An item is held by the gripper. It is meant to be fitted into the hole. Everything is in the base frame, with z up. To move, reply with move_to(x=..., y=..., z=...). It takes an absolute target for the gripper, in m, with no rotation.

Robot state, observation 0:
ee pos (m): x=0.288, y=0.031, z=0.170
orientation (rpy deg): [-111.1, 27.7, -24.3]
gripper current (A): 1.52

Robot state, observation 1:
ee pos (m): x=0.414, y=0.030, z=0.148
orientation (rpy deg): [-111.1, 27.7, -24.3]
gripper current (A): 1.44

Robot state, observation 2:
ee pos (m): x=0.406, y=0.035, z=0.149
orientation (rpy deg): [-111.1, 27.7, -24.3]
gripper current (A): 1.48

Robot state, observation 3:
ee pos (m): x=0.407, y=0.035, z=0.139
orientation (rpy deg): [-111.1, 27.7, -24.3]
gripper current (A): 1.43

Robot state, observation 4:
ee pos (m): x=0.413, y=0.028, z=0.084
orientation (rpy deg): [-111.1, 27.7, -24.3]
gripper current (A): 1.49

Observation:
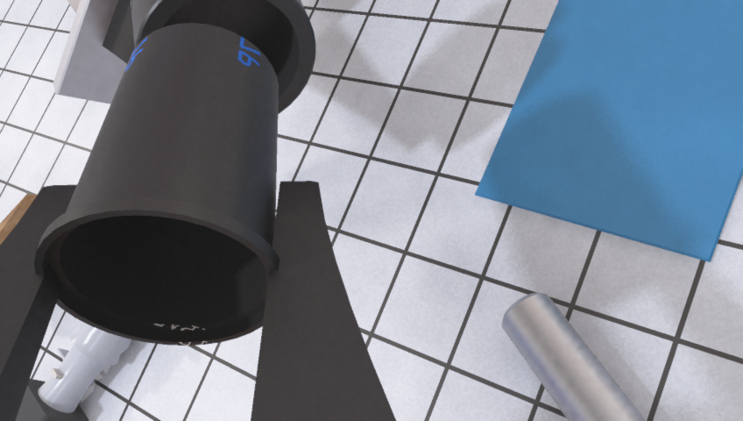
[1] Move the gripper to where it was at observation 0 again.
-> move_to(x=0.288, y=0.031, z=0.170)
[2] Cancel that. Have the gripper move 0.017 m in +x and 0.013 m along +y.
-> move_to(x=0.430, y=0.041, z=0.084)
